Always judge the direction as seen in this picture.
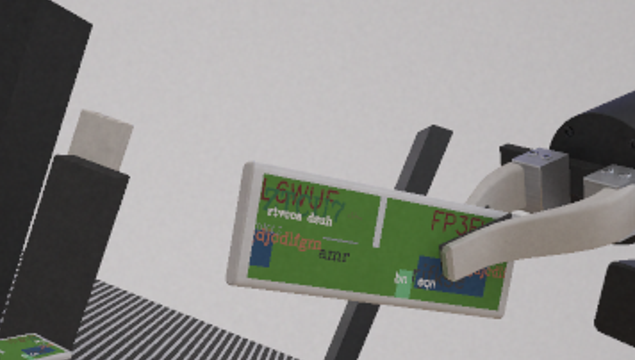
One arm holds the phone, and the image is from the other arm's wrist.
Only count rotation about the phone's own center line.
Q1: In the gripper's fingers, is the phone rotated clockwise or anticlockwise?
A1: anticlockwise
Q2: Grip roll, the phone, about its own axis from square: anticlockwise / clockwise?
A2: anticlockwise
